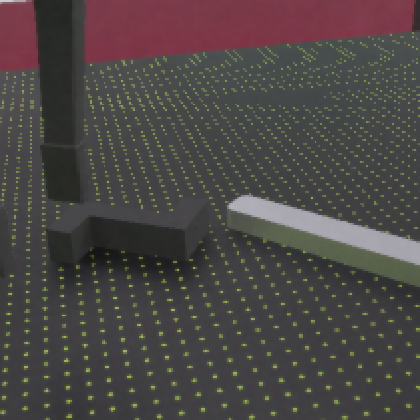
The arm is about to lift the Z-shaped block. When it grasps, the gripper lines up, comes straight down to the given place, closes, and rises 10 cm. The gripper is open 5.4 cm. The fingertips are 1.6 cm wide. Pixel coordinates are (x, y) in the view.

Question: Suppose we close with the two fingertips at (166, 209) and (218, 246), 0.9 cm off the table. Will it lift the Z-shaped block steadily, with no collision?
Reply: Yes.
